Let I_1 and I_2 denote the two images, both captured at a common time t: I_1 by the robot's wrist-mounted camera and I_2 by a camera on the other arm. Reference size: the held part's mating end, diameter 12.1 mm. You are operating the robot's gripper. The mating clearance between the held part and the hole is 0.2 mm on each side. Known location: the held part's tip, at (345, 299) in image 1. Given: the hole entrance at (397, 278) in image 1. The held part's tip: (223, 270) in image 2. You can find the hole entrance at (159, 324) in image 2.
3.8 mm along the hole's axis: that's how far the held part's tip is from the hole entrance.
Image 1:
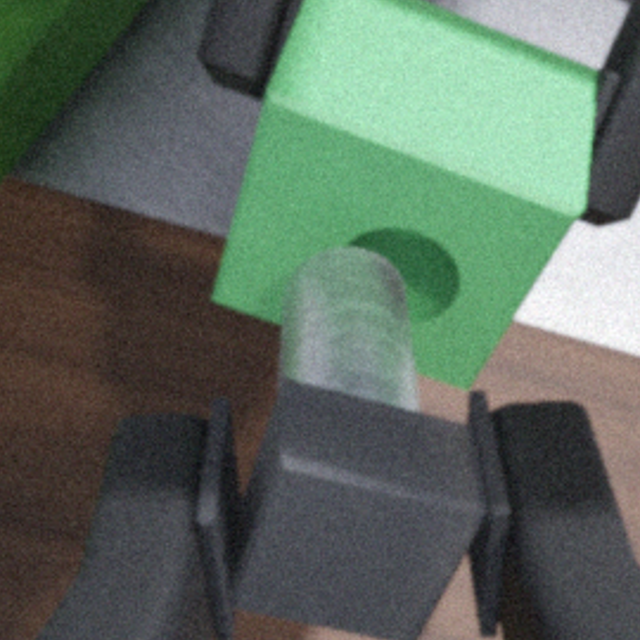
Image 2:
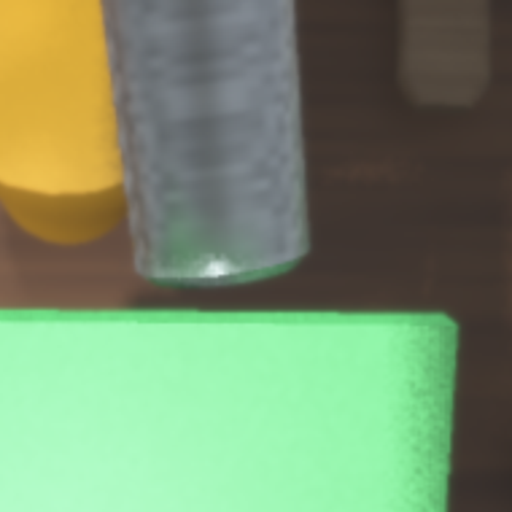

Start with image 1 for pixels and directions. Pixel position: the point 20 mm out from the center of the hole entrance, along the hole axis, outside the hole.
(360, 429)

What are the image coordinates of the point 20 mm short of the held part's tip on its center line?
(348, 421)

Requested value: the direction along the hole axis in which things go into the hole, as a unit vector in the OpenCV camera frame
[0.22, -0.79, 0.57]

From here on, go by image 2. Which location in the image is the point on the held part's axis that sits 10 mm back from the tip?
(207, 113)

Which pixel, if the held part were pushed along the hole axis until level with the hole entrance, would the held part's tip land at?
(222, 325)

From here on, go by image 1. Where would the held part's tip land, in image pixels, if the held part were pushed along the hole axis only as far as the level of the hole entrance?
(352, 273)

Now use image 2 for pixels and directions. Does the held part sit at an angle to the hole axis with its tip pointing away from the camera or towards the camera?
Away

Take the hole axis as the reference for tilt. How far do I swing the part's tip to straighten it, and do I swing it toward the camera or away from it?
15.9°, toward the camera

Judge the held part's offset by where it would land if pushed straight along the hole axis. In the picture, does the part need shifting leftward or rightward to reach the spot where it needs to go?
It needs shifting leftward.

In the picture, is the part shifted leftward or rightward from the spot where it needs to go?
It's shifted rightward.

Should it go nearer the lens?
Yes

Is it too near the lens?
No

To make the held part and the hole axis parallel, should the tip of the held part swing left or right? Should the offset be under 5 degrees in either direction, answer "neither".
Left

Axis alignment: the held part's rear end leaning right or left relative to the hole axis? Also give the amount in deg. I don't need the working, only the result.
7.5 degrees left

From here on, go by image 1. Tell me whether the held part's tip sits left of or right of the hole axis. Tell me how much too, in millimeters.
4.5 mm left

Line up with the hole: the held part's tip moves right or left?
Right

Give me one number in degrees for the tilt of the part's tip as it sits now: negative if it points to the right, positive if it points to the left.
+9.3°

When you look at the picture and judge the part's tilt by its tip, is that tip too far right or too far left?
The tip is too far left.
